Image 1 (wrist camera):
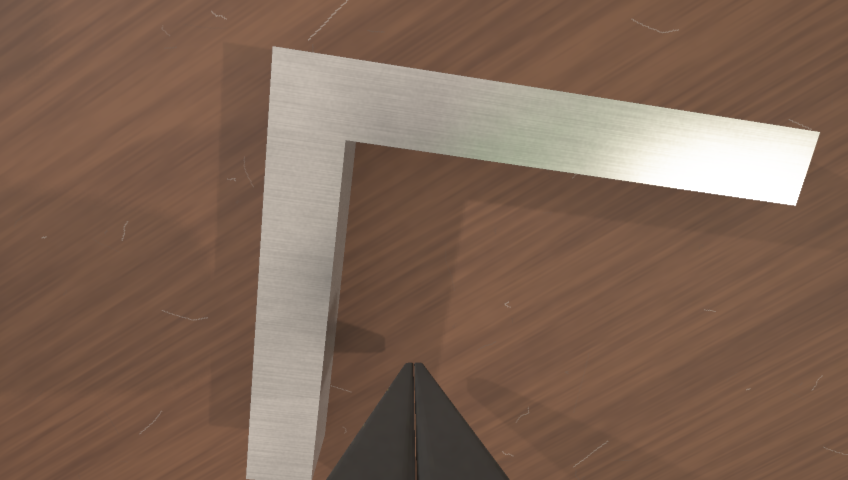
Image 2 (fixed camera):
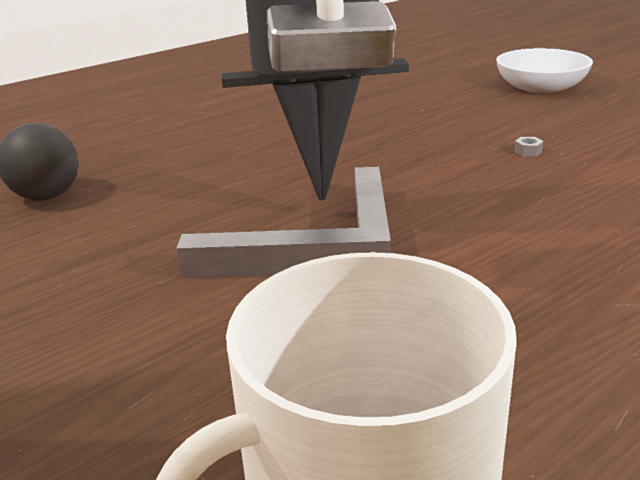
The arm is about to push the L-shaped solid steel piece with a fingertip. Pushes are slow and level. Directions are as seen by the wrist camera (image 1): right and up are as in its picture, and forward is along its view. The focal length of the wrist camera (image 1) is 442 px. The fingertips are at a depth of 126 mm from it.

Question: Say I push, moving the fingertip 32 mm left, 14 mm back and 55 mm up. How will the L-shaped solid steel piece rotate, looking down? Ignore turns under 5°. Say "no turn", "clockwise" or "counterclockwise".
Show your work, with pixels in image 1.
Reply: The push goes from [413, 370] to [284, 167].
In image 1, it goes mostly up.
The center of mass is at [432, 209].
The push's line passes left of the center of mass.
Pushing up, left of the center of mass, turns it clockwise.
Answer: clockwise

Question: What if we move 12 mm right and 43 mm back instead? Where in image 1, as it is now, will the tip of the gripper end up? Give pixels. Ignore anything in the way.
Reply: [475, 437]

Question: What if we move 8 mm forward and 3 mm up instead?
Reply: [414, 353]

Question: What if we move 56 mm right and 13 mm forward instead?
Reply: [593, 357]

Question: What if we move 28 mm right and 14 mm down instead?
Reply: [512, 420]

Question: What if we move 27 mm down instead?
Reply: [413, 464]
